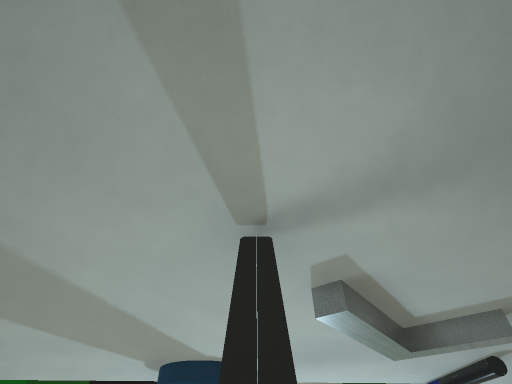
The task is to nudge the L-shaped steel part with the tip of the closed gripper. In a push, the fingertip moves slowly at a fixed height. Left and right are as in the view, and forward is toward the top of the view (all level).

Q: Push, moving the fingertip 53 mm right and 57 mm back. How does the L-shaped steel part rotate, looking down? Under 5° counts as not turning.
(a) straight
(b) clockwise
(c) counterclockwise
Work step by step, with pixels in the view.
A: The push goes from (256, 241) to (354, 298).
In the view, it goes mostly right.
The center of mass is at (402, 330). Projected to the push's height, it's at (400, 324).
The push's line passes through the center of mass.
Pushing right, through the center of mass, slides it with almost no turn.
Answer: a

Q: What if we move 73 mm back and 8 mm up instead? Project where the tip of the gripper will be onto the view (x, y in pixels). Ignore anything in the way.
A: (256, 324)

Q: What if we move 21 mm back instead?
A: (256, 267)

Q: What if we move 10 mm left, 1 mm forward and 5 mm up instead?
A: (229, 250)

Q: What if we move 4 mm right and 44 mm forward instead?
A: (270, 155)
